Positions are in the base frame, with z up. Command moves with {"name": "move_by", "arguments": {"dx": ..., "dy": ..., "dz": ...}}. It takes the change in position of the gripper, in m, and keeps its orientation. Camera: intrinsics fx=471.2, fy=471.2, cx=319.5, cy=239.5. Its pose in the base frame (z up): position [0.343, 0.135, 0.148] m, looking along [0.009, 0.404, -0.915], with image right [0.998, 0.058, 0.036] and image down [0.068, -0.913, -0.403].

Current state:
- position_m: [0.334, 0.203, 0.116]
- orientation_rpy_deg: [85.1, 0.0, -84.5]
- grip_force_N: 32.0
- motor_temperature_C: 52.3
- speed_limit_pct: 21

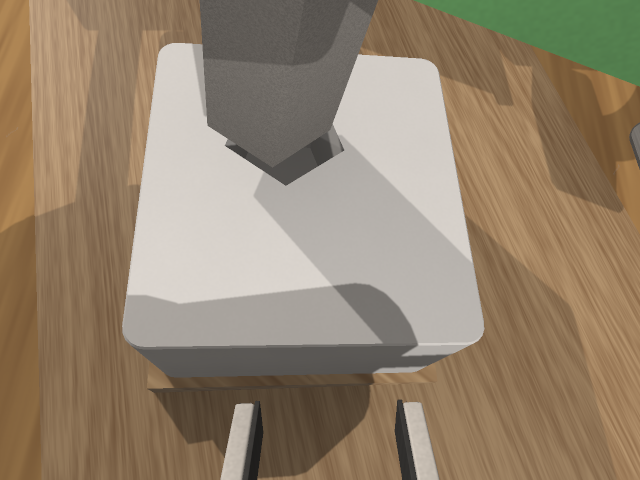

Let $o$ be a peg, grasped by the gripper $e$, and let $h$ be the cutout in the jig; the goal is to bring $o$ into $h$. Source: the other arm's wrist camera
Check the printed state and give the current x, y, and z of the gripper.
[0.334, 0.203, 0.116]
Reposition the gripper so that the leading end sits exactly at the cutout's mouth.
{"name": "move_by", "arguments": {"dx": 0.003, "dy": 0.000, "dz": -0.008}}
